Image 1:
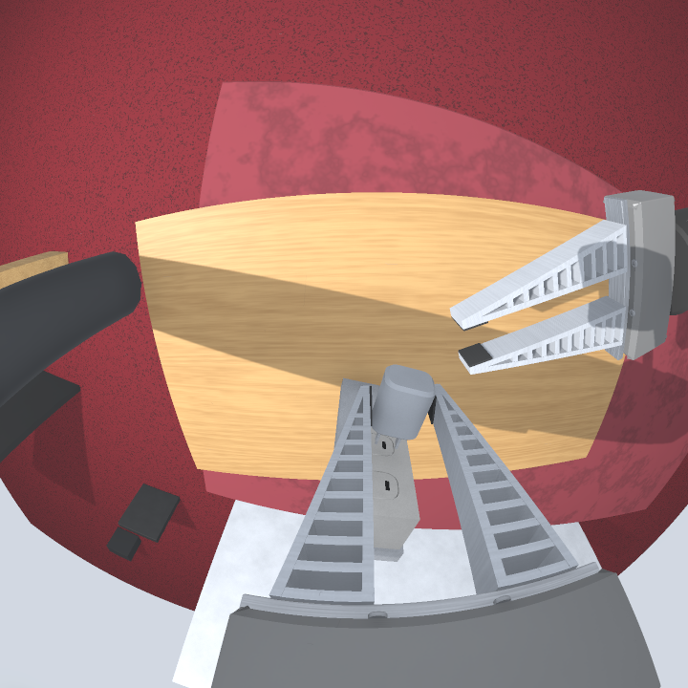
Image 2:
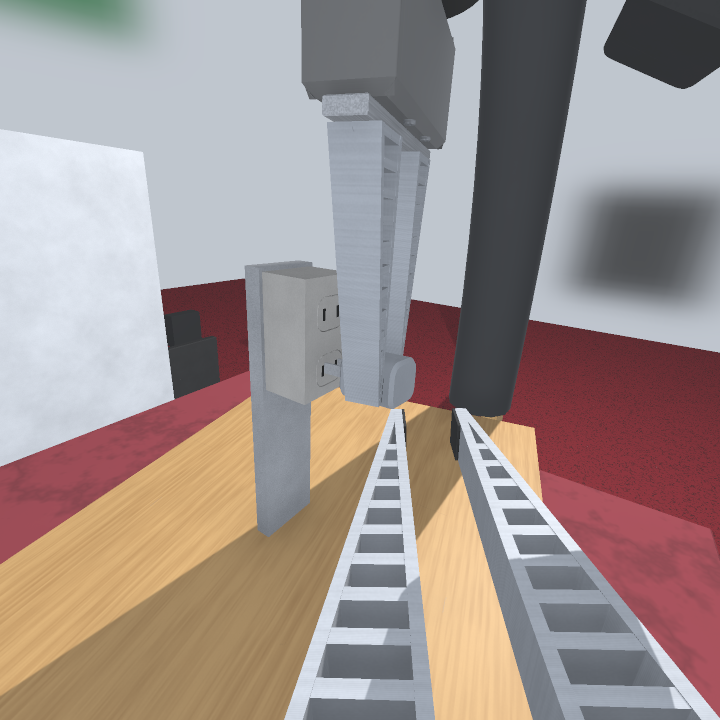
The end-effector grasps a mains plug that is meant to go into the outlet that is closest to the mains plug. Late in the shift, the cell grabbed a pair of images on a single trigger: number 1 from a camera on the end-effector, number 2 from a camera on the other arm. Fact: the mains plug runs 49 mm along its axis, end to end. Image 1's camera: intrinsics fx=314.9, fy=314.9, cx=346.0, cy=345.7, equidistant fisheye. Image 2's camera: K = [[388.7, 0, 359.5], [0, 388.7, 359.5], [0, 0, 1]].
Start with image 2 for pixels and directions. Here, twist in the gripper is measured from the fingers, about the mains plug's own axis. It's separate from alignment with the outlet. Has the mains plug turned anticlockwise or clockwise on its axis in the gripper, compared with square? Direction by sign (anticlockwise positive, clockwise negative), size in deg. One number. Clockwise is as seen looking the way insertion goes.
-6
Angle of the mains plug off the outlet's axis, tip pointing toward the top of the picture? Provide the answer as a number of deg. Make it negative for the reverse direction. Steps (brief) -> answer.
Tip at (331, 365)
30 mm back along its center line: (374, 376)
If it were straight, that would be at (374, 378)
The difference has a component of 2.7 px toward the top of the picture
At about 1.81 px/mm, that's 2.7 / 1.81 = 1.5 mm
Its tail end leans asin(1.5 / 30) = 3° that way, so its tip points toward the bottom of the picture
=> -3
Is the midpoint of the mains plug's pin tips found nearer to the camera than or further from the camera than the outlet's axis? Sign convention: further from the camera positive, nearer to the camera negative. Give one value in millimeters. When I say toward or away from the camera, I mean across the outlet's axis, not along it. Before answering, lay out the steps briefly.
Image 2: tip at (331, 365), outlet at (329, 368)
Image 1: tip at (386, 443), outlet at (374, 443)
Let g be the gap along the axis, d the offset away from image 2's camera, and s the offset downward in image 2
s ≈ -1.8 mm
In image 2 it looks 0.5 mm out along the axis: 0.83 g + 0.56 d = 0.5
In image 1 it looks 6.7 mm across the axis (right is positive): -0.98 d + 0.22 s = 6.7
Solving: g = 5.5 mm, d = -7.2 mm
=> -7.2
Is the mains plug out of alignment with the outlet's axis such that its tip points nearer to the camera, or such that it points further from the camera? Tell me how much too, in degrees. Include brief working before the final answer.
Tip at (331, 365)
30 mm back along its center line: (374, 376)
If it were straight, that would be at (374, 378)
The difference has a component of 0.6 px nearer to the camera
At about 0.84 px/mm, that's 0.6 / 0.84 = 0.7 mm
Its tail end leans asin(0.7 / 30) = 1° that way, so its tip points further from the camera
=> 1 degree further
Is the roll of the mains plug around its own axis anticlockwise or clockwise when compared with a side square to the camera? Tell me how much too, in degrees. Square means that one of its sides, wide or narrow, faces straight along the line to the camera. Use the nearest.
20 degrees anticlockwise
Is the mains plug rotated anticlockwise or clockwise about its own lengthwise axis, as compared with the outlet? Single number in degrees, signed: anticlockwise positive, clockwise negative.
-5
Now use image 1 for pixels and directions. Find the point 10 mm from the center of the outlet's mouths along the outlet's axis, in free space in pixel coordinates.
(378, 431)
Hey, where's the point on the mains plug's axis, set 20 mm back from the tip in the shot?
(395, 419)
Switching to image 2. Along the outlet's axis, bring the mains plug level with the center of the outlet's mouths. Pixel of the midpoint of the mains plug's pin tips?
(323, 363)
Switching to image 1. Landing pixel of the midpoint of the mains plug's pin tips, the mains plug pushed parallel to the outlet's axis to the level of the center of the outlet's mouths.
(383, 450)
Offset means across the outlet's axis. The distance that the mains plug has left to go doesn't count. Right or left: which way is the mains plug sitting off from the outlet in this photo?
right
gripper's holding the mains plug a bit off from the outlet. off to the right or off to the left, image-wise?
to the right
